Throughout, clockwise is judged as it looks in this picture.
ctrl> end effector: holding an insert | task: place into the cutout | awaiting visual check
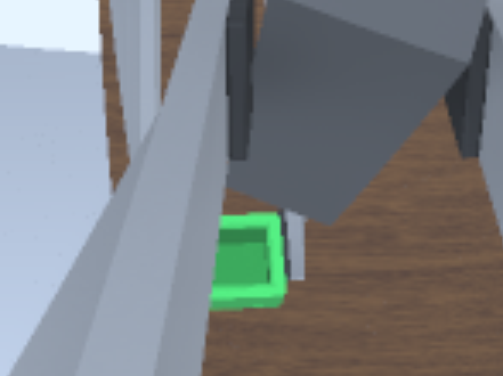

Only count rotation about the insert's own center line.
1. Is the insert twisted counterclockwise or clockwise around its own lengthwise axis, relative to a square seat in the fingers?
clockwise
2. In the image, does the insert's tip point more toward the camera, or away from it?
away
